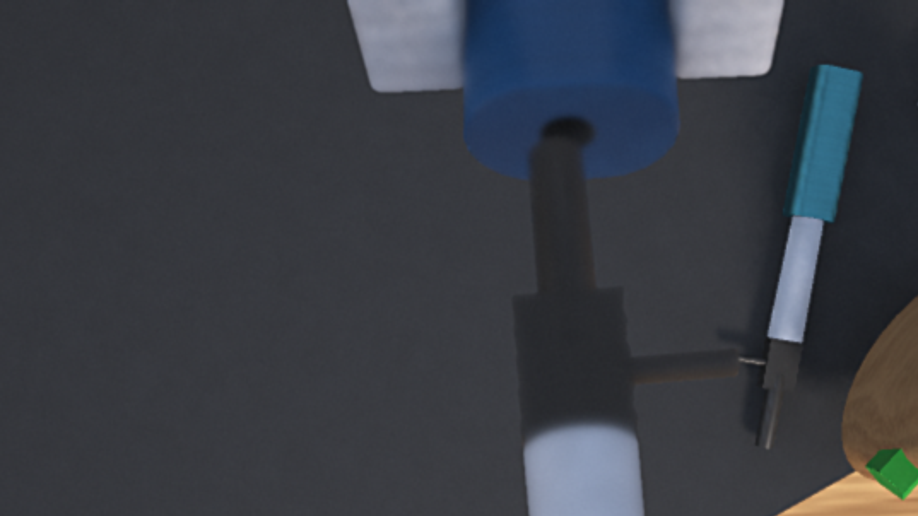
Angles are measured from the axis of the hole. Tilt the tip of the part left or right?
Right

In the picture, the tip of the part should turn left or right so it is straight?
right

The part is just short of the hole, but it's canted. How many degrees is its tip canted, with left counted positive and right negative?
+3°

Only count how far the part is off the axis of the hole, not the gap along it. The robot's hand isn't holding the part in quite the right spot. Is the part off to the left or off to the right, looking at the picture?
It's off to the left.

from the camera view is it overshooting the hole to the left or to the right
to the left

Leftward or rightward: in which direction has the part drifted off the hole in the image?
Leftward

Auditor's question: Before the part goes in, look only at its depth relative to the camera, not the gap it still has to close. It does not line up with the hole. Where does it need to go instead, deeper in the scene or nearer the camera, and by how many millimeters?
Deeper in the scene, 9.5 mm

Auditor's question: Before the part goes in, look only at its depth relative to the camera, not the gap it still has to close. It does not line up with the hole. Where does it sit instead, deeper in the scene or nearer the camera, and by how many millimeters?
Nearer the camera, 9.5 mm
